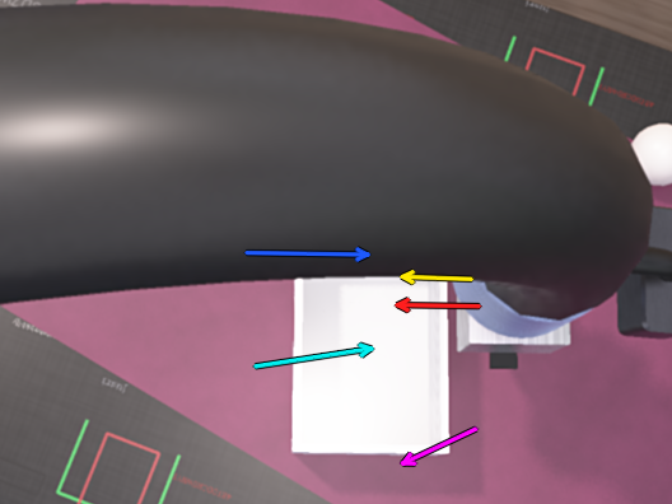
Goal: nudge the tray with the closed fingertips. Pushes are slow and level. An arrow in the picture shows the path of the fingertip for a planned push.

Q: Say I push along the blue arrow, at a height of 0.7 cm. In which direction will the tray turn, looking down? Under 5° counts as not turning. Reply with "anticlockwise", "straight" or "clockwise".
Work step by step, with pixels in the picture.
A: The push goes from [247, 252] to [367, 254].
In the picture, it goes mostly right.
The center of mass is at [366, 346].
The push's line passes above the center of mass.
Pushing right, above the center of mass, turns it clockwise.
Answer: clockwise
